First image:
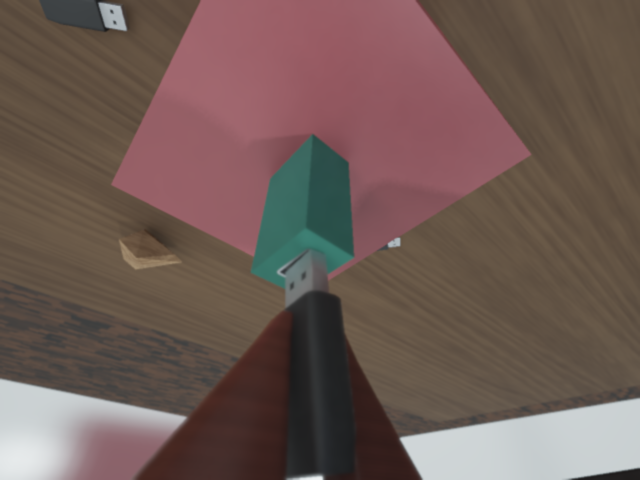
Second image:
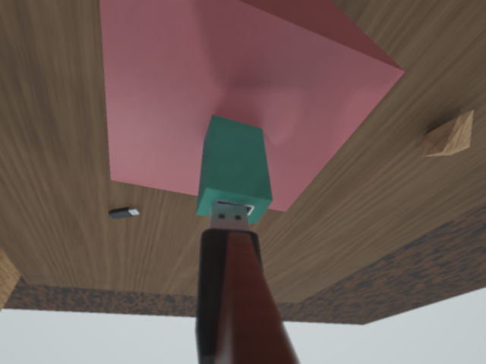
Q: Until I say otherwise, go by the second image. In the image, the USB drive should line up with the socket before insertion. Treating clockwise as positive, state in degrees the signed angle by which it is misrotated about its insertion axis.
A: -7°
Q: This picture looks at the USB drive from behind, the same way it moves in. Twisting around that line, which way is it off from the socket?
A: Counterclockwise.
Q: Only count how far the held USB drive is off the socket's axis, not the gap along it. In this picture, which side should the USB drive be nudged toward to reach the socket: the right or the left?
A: It should be nudged toward the right.
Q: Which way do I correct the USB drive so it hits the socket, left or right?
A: right
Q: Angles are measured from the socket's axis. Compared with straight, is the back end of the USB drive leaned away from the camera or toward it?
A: Toward the camera
